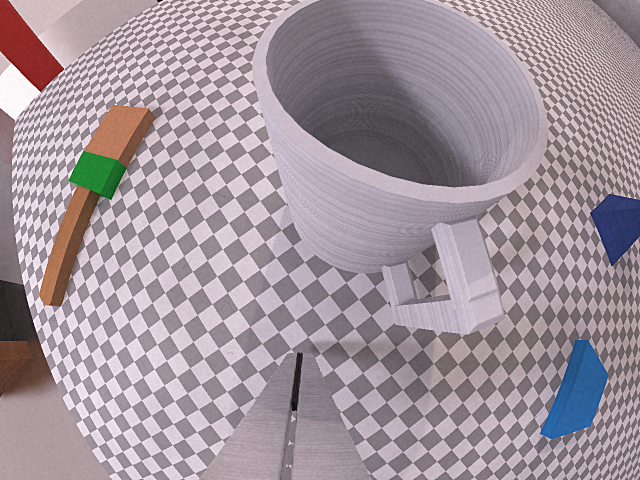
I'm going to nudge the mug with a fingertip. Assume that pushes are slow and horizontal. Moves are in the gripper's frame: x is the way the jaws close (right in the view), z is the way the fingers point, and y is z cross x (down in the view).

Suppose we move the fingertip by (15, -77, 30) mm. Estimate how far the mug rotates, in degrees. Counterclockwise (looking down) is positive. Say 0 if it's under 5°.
-23
